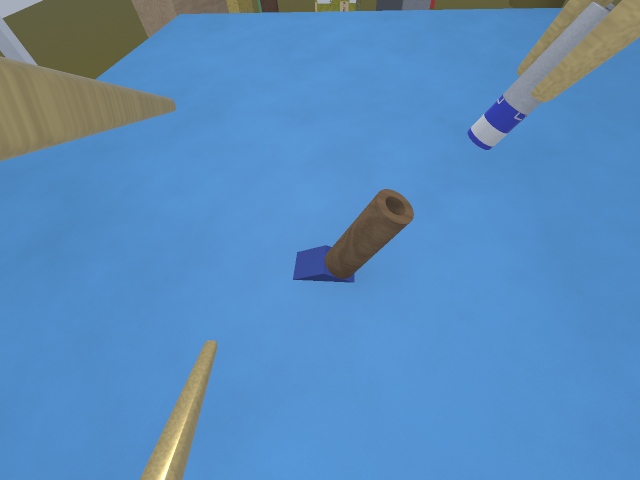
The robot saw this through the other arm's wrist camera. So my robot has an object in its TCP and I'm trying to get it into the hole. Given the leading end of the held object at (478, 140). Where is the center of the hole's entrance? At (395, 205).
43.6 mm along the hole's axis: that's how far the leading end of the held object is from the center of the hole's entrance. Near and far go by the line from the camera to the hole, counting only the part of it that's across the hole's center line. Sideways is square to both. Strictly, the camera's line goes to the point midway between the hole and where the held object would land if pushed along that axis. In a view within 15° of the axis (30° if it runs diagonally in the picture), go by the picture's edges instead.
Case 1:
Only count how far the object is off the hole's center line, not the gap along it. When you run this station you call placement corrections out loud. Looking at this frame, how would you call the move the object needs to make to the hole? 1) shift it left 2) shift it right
1
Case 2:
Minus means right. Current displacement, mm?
-5.1 mm
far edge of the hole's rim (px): (400, 201)
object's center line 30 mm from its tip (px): (557, 63)
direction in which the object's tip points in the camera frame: [-0.39, 0.55, 0.74]
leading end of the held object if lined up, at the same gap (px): (464, 134)
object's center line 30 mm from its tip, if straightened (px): (557, 63)
